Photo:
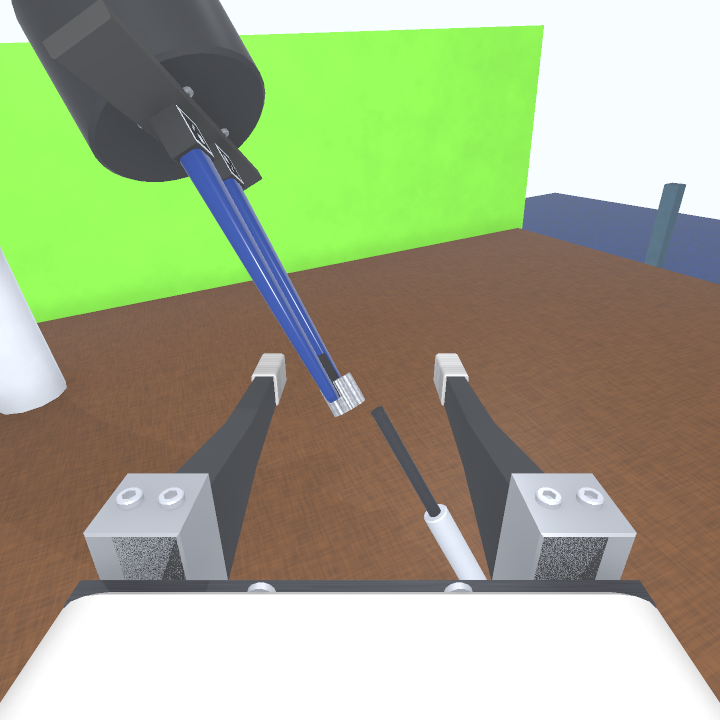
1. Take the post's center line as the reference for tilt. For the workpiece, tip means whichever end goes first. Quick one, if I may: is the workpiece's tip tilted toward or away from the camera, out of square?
Toward
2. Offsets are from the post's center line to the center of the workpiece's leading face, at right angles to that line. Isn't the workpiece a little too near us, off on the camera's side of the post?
No
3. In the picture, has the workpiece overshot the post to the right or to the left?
It has overshot to the left.
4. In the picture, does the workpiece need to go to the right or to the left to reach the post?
It needs to go to the right.
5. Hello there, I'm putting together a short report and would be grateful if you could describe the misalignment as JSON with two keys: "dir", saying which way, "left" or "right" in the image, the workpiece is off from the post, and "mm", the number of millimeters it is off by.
{"dir": "left", "mm": 9}
